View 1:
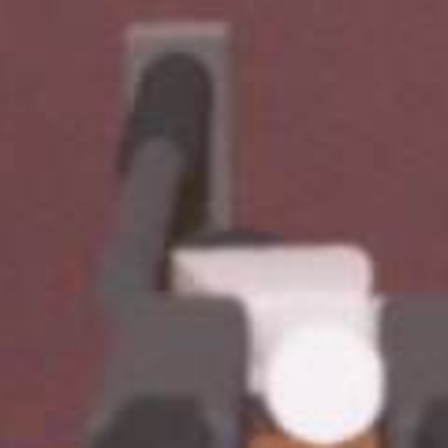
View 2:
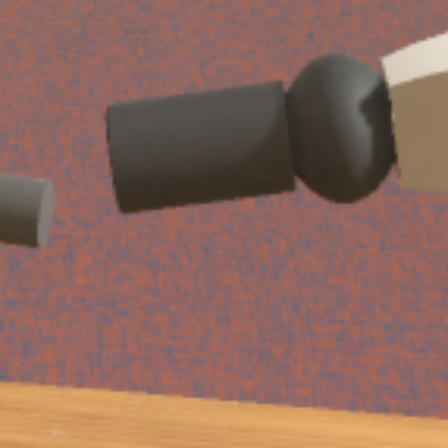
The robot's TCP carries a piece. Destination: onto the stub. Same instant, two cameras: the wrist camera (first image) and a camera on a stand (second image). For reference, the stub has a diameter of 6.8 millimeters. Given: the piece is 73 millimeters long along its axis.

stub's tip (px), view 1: [123, 292]
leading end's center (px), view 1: [216, 277]
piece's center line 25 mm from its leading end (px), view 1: [244, 305]
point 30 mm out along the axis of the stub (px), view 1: [96, 397]
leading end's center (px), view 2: [113, 159]
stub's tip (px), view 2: [46, 214]
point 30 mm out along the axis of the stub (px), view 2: [356, 256]
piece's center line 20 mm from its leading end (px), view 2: [314, 132]
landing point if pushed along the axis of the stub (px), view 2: [72, 154]
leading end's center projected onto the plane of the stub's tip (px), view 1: [217, 264]
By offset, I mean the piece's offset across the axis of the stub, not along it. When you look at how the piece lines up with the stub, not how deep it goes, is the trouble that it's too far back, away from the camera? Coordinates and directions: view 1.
No
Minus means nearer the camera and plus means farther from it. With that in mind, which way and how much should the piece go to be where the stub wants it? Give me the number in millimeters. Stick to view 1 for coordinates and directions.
+5 mm
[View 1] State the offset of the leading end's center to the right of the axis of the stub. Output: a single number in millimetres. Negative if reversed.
+10
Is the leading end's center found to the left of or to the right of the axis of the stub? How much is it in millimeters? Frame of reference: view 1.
right, 10 mm
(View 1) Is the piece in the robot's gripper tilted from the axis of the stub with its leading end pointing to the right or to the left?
left
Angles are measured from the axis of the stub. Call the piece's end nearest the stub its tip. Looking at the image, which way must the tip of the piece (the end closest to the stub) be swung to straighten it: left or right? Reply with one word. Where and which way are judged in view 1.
right
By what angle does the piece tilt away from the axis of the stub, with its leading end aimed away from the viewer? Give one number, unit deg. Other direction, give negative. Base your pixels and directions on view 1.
+15
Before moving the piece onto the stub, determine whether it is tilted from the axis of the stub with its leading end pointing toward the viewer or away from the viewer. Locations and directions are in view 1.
away
